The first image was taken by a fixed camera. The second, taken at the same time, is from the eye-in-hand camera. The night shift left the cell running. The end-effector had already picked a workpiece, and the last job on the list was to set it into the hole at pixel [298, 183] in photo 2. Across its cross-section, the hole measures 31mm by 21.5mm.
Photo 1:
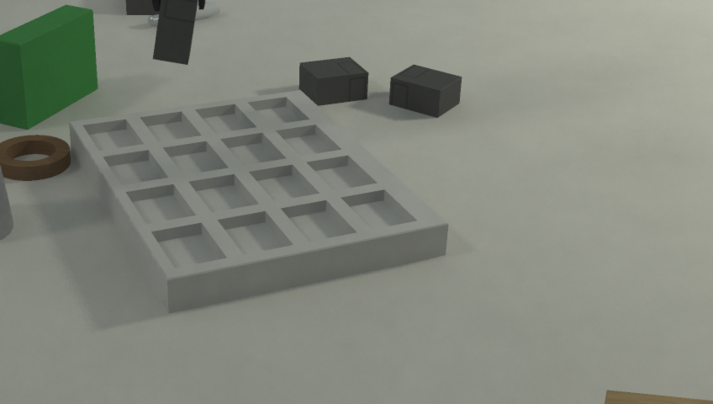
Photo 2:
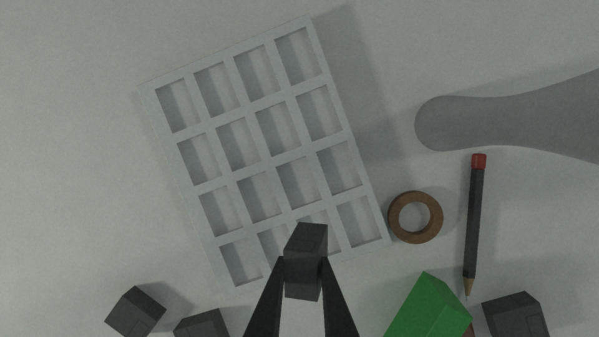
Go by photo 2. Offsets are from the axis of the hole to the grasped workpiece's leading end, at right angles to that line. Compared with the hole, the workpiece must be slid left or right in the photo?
Left
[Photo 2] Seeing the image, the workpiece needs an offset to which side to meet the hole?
The left
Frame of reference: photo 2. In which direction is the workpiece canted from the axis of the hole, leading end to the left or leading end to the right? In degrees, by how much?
9° right
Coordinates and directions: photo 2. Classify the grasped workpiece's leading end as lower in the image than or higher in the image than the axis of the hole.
Lower
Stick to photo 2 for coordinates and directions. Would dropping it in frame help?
No
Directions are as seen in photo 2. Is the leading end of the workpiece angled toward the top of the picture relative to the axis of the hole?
Yes
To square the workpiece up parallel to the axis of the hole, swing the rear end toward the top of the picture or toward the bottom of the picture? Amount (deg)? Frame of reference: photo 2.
9° up
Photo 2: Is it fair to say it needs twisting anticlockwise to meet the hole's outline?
Yes
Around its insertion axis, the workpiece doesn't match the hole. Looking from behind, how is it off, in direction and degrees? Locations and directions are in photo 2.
Clockwise by 21°
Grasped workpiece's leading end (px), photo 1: (171, 56)
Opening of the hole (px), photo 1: (195, 157)
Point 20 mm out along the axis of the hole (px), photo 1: (194, 117)
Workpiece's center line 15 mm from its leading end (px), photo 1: (176, 25)
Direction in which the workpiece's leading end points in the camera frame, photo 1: [-0.19, 0.94, 0.29]
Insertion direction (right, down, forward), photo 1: [-0.04, 0.89, 0.46]
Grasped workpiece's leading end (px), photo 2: (313, 244)
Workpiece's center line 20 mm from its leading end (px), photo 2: (305, 263)
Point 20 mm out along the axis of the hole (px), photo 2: (296, 188)
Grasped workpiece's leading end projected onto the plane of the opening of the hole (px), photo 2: (315, 224)
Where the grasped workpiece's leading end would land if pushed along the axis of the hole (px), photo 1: (174, 133)
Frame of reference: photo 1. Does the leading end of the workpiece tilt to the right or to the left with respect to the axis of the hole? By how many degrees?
10° left
